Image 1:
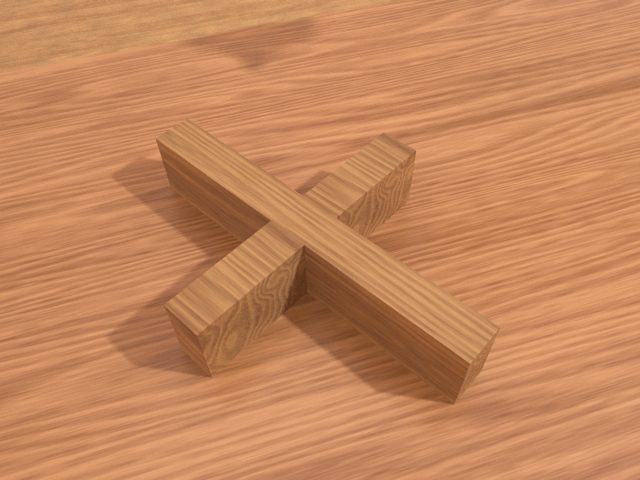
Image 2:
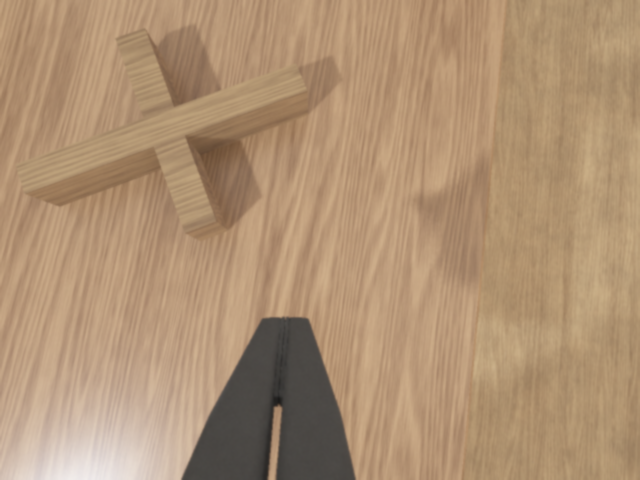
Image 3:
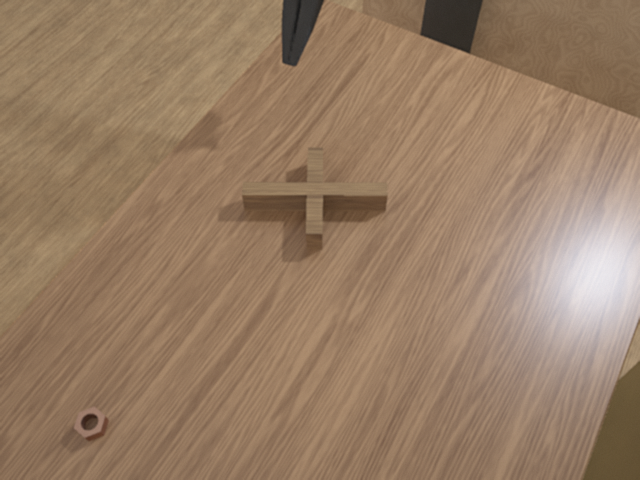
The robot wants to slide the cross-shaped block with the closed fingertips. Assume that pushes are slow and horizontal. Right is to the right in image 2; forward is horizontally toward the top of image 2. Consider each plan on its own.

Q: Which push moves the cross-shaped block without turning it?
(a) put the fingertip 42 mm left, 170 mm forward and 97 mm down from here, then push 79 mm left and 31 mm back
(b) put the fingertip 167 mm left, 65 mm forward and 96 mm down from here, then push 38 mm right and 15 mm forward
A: (b)

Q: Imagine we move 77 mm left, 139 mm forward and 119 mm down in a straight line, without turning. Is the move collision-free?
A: No.

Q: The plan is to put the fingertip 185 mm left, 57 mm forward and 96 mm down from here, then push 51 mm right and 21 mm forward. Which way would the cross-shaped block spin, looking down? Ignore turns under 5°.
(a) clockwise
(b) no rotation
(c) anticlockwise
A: b
